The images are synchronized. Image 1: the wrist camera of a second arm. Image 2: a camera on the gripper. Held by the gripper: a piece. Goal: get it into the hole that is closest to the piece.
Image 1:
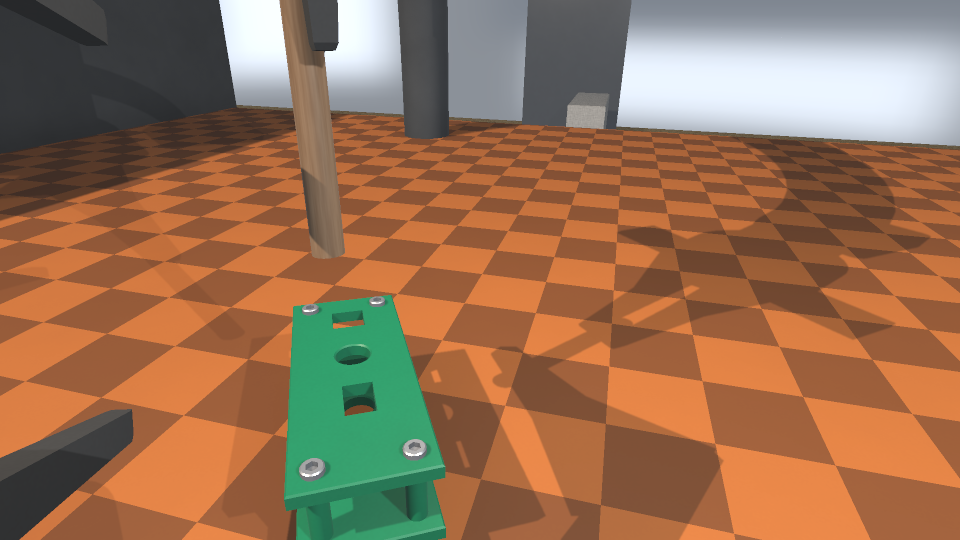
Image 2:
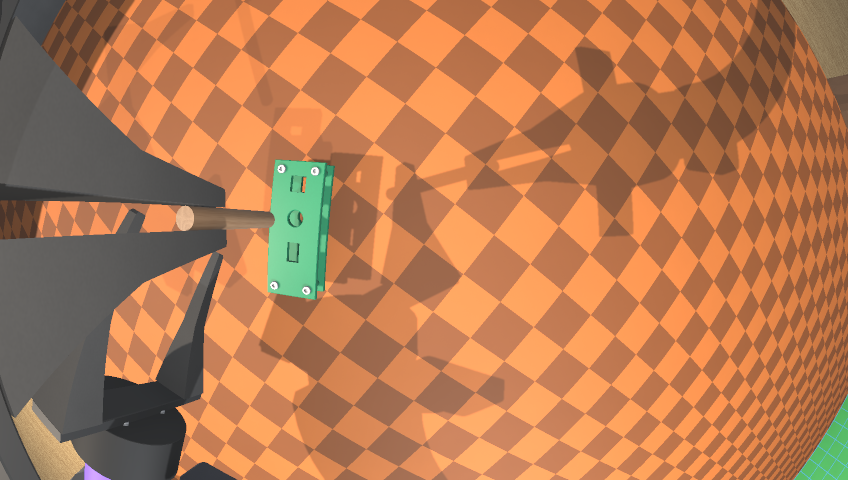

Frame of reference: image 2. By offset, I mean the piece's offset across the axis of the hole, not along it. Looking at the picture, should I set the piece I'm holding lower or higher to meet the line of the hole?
lower

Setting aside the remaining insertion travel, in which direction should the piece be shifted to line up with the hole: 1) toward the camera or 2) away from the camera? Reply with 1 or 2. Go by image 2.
1

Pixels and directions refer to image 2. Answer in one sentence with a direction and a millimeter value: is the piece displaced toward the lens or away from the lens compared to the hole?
It is displaced 3.3 mm away from the lens.

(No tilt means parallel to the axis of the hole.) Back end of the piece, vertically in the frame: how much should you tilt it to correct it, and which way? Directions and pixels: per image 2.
4°, down
